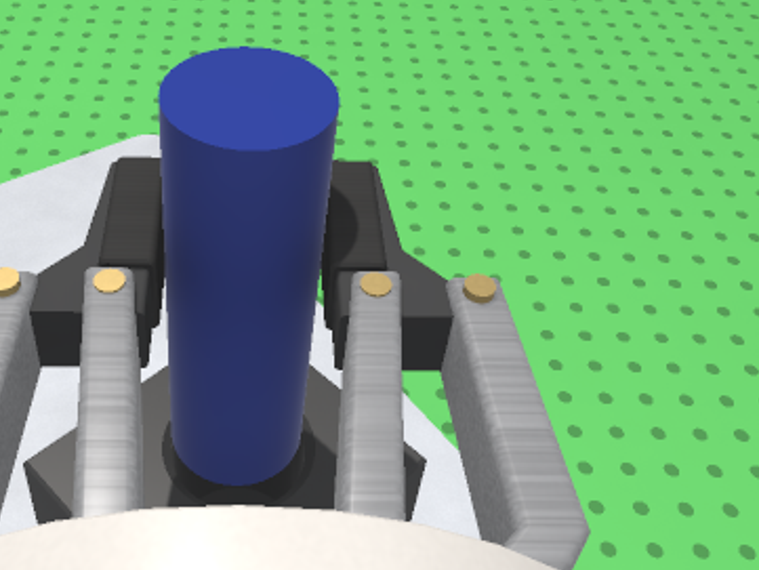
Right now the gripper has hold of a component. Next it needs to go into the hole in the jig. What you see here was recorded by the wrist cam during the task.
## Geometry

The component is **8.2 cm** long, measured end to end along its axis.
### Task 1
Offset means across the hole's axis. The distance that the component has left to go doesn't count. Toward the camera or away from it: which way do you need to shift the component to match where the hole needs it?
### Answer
Toward
